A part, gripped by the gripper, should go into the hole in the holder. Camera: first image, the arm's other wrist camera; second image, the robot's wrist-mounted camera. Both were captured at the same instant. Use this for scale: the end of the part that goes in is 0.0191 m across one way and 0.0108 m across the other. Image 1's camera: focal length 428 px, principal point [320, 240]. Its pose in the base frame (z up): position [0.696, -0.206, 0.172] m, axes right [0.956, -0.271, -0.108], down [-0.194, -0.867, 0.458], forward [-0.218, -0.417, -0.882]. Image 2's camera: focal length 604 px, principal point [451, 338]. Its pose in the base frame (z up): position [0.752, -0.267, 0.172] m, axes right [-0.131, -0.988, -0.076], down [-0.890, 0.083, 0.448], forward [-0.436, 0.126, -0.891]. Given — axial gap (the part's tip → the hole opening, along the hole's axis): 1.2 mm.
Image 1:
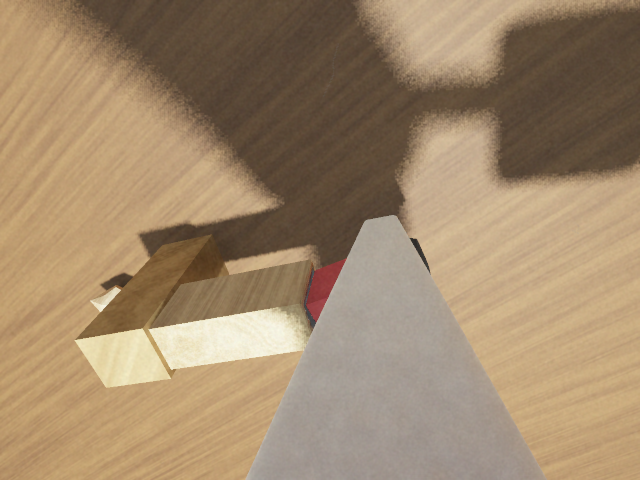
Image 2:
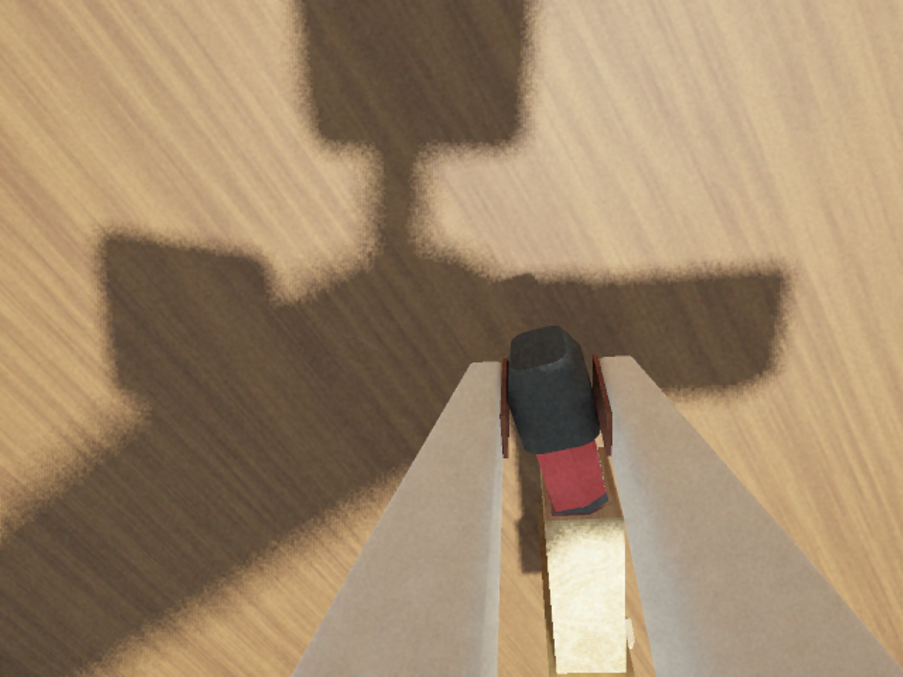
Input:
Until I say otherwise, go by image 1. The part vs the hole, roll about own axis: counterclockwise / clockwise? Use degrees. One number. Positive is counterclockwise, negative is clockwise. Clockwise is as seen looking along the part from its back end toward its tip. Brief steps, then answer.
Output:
Across its tip, its midline runs from [309, 286] to [326, 314]
Matched to the hole, that would run from [309, 287] to [326, 314]
So it's rolled about 1° clockwise
Answer: -1

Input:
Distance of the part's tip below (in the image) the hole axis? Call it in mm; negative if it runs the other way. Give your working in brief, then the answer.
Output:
Tip at [318, 300], hole at [314, 301]
Gap along the axis ≈ 1.2 mm
Pushed straight in, it lands at [314, 301]
Its miss has a component of 0.4 px down in the image
Scale that way ≈ 3.33 px/mm
Offset = 0.4 / 3.33 = 0.1 mm
Answer: 0.1

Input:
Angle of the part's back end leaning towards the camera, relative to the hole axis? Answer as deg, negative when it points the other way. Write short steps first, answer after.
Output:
If it were straight, the part would be seen about 76° from end-on
It's seen about 69° from end-on
Its back end leans 76 - 69 = 7° towards the camera, so its tip points away from the camera
Answer: 7

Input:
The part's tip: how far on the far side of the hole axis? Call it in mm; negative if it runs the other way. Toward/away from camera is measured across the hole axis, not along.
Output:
0.0

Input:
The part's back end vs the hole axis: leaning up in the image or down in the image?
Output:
Up
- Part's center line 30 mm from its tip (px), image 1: [412, 267]
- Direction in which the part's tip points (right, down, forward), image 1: [-0.88, 0.36, 0.30]
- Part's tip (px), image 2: [577, 477]
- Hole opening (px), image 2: [577, 481]
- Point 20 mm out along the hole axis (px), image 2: [573, 404]
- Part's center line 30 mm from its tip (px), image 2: [542, 362]
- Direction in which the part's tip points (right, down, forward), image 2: [0.32, 0.85, 0.41]
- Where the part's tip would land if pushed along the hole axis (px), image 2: [578, 481]
